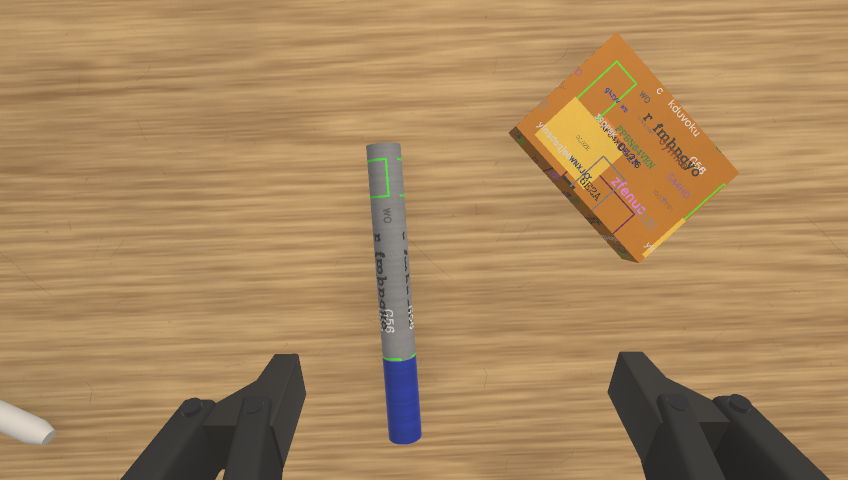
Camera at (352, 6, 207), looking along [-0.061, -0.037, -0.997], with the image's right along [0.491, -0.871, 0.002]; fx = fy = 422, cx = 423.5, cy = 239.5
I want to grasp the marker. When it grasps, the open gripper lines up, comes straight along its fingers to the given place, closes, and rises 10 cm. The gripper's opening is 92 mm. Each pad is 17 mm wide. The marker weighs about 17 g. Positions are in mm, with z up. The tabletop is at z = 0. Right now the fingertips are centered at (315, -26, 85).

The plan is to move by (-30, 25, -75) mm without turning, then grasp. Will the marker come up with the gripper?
Yes.

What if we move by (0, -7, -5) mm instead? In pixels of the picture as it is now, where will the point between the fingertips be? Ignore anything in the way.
(476, 379)

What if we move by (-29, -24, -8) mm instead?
(476, 477)

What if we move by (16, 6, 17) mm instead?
(473, 335)
